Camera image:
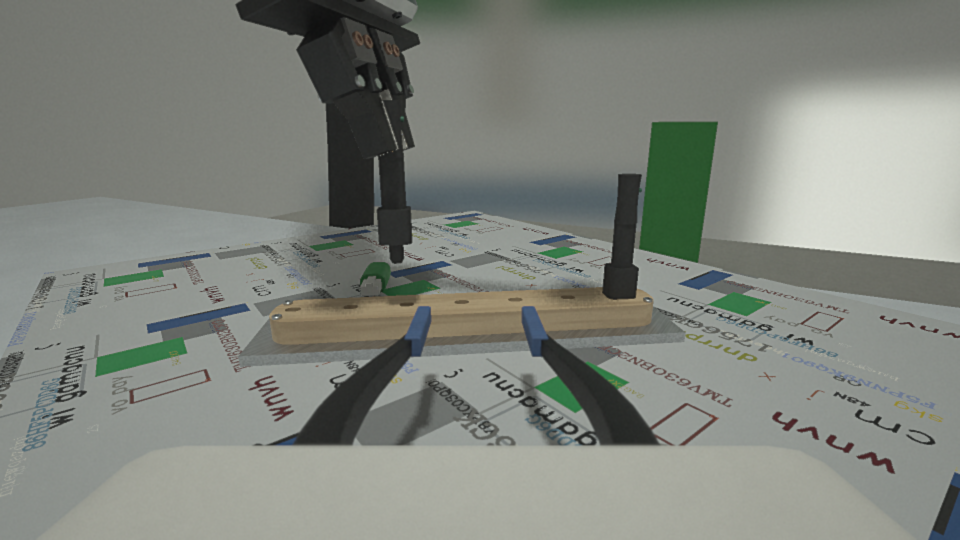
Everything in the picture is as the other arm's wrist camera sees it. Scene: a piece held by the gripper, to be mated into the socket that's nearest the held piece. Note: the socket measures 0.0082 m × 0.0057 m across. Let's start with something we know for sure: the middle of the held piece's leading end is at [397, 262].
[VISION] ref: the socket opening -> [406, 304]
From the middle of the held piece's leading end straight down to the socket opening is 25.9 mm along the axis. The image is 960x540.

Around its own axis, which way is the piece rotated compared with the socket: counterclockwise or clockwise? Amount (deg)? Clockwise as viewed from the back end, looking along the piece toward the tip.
Unclear from this view: probably between 7.0 degrees clockwise and 25.0 degrees counterclockwise. A closer look or another angle would help.
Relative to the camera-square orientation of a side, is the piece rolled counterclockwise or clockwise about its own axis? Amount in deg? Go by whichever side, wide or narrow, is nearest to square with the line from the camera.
Hard to tell from this view: somewhere between 26.0 degrees clockwise and 6.0 degrees counterclockwise. I'd look again from closer, or from another side.
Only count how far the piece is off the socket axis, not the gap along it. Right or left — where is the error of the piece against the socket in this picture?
Left
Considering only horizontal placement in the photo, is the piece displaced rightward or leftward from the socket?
It's displaced leftward.
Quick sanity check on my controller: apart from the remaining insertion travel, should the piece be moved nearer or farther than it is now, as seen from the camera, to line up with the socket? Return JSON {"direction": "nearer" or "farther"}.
{"direction": "farther"}
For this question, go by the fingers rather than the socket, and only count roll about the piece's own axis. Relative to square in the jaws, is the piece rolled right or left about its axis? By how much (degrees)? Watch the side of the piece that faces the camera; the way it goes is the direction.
Hard to tell from this view: probably between 9.0 degrees right and 41.0 degrees right. I'd look again from closer, or from another side.
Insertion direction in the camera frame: [0.01, 0.96, 0.29]
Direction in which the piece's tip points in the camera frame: [0.01, 0.96, 0.28]
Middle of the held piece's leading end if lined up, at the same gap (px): [404, 259]
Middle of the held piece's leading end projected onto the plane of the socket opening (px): [399, 309]
